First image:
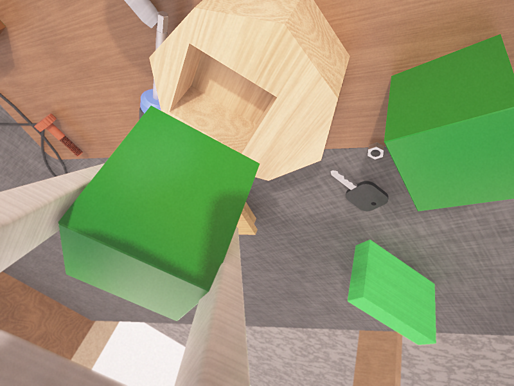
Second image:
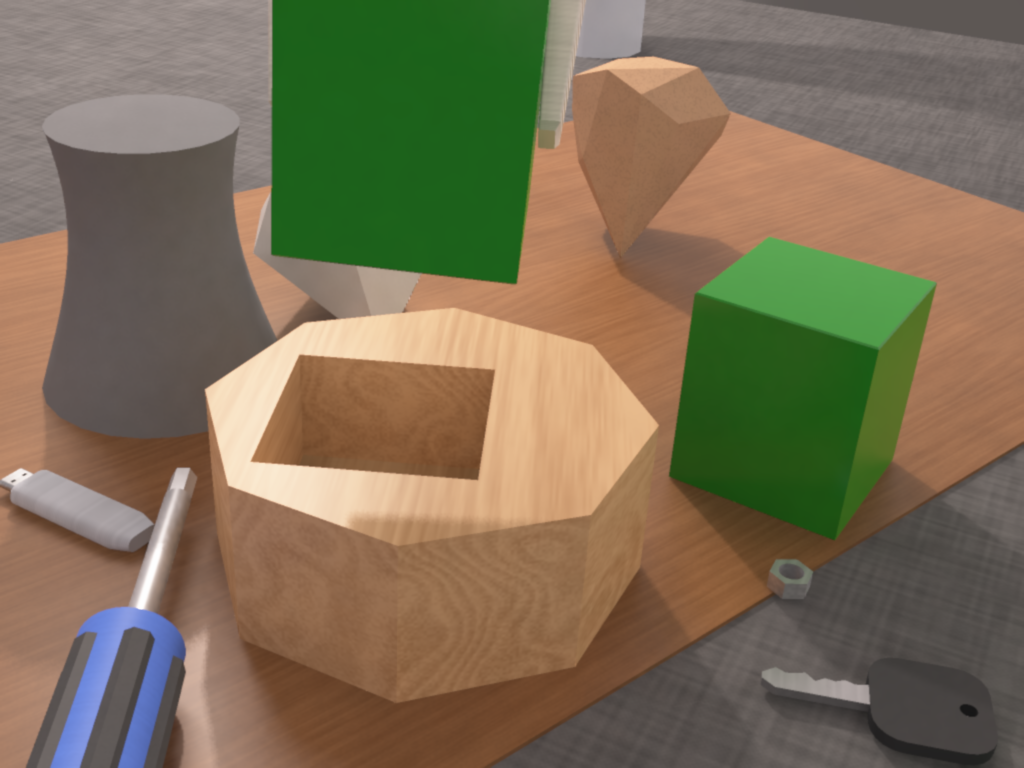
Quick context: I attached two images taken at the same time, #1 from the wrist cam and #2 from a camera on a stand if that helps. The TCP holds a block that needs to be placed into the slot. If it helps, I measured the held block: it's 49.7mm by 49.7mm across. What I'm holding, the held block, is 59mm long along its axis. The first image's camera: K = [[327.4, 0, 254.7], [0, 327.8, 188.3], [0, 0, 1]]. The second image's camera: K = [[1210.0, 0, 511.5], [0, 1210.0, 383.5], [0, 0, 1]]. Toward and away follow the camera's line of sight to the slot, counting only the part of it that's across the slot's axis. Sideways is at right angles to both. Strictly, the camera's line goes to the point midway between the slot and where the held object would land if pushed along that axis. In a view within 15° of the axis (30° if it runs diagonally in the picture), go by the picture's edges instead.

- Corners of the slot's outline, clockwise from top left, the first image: x=189, y=43, x=277, y=97, x=241, y=153, x=169, y=112
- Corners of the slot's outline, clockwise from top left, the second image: x=299, y=354, x=495, y=369, x=478, y=480, x=250, y=462
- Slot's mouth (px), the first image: x=218, y=105
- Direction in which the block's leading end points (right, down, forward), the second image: [-0.10, 0.87, 0.48]
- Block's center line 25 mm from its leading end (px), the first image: x=169, y=209
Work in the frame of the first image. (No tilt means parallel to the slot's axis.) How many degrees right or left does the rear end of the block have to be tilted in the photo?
3° left.
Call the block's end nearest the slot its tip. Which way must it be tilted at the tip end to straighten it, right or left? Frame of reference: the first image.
right
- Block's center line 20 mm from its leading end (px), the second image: x=416, y=137
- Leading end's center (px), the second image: x=410, y=225
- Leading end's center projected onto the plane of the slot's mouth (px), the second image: x=408, y=411
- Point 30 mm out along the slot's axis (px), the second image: x=381, y=298
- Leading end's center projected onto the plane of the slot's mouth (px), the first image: x=228, y=109
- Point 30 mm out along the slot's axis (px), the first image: x=195, y=139
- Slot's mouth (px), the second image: x=381, y=412
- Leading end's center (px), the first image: x=192, y=167
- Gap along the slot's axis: 47.4 mm
